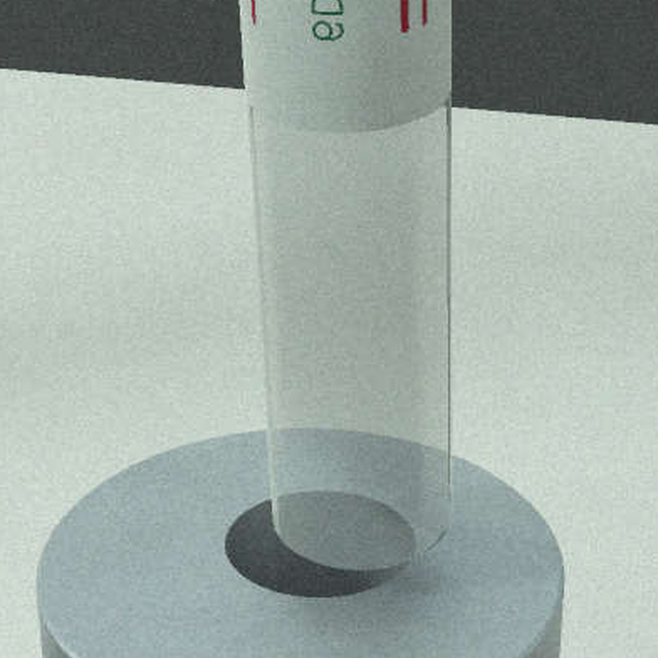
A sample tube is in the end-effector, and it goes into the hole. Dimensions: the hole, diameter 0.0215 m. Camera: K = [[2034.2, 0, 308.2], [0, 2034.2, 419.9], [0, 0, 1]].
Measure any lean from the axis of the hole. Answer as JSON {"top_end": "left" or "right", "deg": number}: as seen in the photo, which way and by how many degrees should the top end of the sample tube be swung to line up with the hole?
{"top_end": "right", "deg": 2}
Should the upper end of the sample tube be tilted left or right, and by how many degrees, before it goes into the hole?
Right, 2 degrees
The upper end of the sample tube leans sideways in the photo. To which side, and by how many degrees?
Left, 2°
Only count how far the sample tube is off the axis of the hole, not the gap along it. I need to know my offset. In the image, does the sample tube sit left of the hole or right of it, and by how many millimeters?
Right of it, 4.7 mm
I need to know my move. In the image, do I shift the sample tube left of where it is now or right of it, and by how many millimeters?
Left of it, 4.7 mm
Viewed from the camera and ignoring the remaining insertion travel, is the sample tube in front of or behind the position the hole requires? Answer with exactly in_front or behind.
in_front
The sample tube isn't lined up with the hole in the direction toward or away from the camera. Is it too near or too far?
Too near
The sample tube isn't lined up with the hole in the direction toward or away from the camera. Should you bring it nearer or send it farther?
Farther
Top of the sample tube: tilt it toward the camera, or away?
Away
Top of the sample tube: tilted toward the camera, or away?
Toward
